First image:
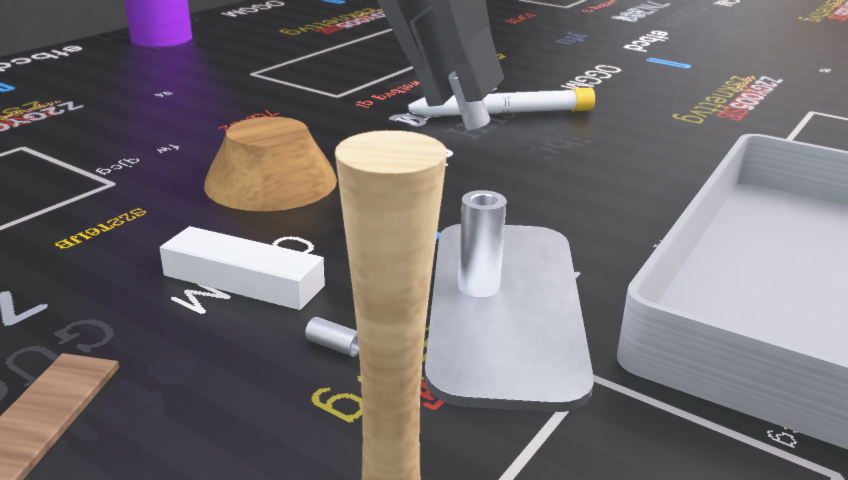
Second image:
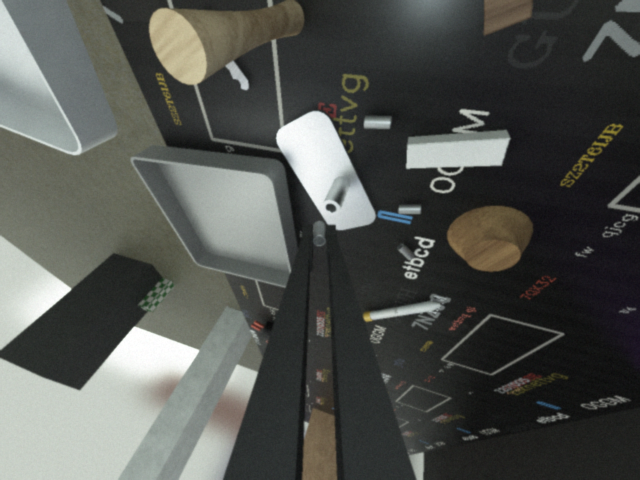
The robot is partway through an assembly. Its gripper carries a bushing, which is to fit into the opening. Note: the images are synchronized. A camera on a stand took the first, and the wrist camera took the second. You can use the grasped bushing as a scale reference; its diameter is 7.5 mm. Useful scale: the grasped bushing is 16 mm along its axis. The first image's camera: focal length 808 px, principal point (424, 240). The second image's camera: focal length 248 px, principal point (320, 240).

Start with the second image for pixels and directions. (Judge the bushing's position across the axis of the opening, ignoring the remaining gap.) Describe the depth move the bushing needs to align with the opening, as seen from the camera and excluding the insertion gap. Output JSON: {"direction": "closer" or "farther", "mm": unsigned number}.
{"direction": "farther", "mm": 6.4}
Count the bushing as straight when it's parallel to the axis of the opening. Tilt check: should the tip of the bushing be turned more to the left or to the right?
right
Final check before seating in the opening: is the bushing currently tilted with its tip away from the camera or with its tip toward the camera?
It is tilted with its tip 16° away from the camera.
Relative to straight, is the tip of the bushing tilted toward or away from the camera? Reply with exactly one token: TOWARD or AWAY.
AWAY
